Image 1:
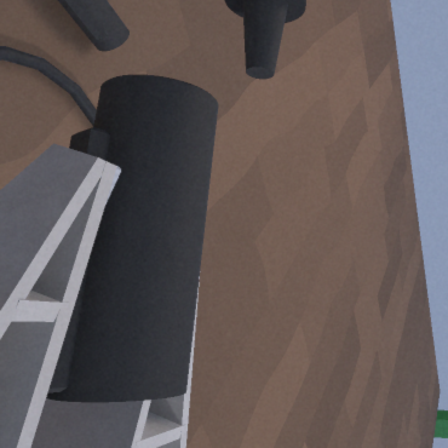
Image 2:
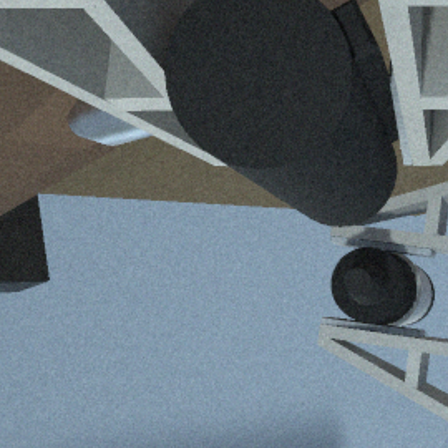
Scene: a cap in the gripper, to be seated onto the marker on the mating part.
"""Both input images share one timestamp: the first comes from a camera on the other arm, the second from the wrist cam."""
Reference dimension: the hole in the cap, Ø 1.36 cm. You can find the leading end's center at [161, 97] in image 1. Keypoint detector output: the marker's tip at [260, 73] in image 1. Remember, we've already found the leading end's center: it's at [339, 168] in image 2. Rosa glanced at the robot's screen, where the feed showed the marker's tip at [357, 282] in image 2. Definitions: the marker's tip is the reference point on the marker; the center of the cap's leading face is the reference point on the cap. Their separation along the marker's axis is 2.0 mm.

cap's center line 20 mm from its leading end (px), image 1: [141, 235]
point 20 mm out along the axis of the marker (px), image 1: [249, 215]
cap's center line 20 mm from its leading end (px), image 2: [308, 131]
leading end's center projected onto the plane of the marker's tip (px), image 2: [342, 171]
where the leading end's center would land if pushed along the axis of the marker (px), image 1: [163, 84]
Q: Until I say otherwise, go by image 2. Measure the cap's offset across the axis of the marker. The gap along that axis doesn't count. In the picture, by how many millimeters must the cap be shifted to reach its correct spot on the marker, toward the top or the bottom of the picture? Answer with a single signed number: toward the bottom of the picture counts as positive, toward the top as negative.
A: +15 mm
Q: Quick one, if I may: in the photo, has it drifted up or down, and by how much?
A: Up, 15 mm
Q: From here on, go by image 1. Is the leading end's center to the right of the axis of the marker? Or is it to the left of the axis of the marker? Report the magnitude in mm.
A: 13 mm left
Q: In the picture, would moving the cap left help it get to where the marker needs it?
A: No
